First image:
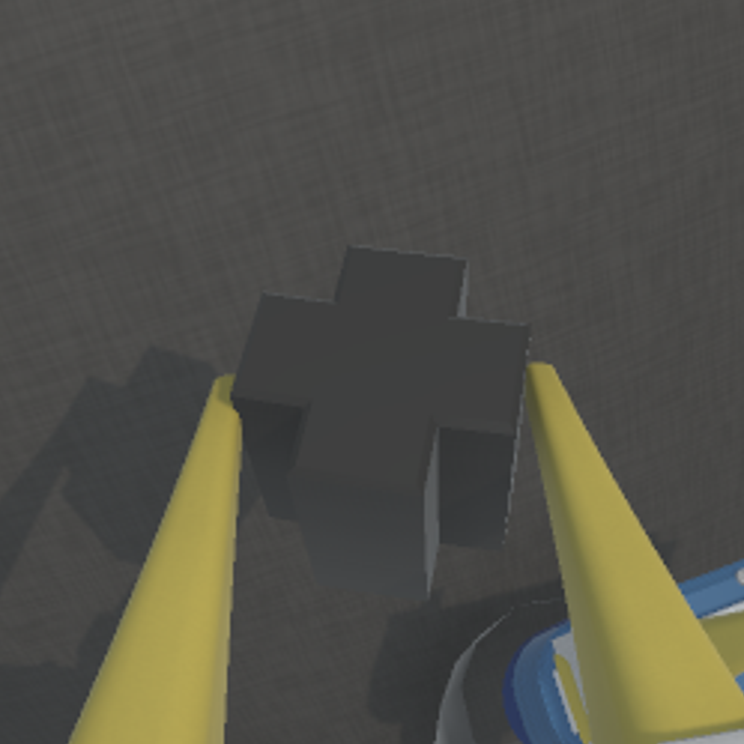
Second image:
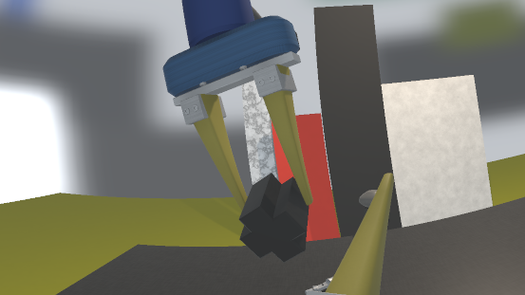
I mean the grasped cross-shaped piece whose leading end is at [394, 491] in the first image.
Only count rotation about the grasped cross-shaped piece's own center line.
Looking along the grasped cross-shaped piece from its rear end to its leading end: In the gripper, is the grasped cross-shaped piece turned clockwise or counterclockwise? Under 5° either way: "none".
clockwise
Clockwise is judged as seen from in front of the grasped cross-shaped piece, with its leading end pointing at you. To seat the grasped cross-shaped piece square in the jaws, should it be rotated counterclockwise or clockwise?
clockwise
